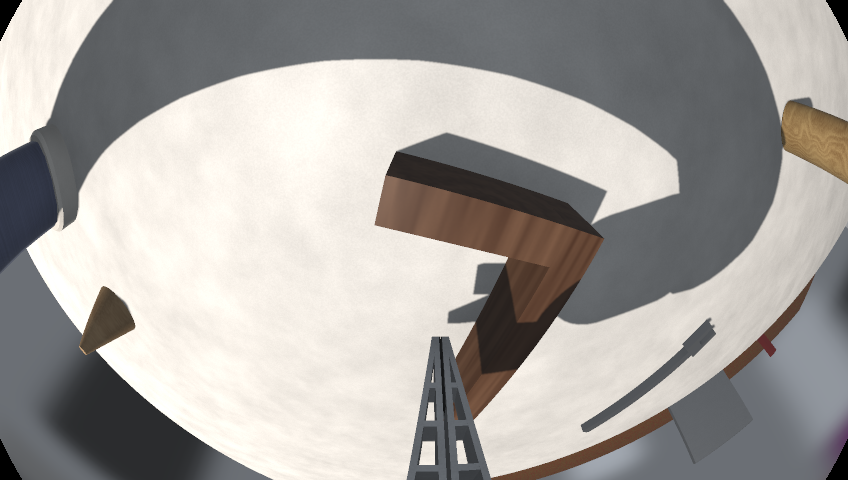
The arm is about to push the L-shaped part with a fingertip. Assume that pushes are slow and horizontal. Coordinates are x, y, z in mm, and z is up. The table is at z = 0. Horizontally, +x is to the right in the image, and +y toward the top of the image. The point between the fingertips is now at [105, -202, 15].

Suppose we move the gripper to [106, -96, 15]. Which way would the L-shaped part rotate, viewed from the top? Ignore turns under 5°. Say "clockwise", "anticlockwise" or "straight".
clockwise
